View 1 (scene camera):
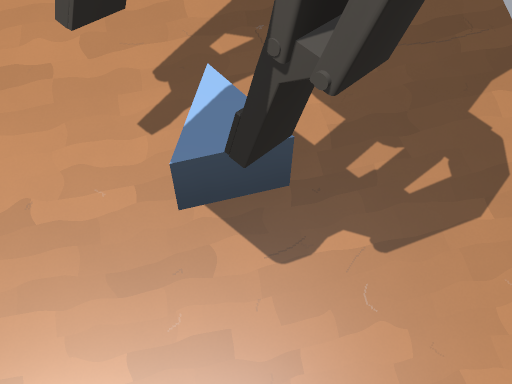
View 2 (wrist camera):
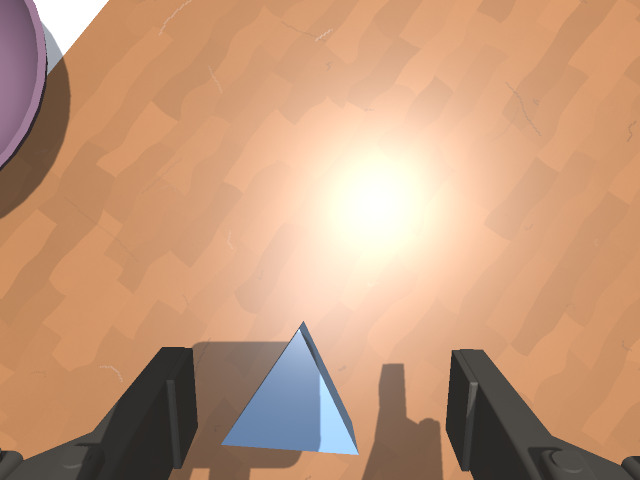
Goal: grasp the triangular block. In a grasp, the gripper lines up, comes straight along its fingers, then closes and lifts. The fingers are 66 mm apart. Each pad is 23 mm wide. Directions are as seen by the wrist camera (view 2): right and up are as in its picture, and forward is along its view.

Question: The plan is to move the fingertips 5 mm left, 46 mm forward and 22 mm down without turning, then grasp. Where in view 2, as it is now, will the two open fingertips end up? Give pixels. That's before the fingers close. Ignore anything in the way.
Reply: [215, 410] and [400, 411]

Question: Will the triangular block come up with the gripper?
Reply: Yes.
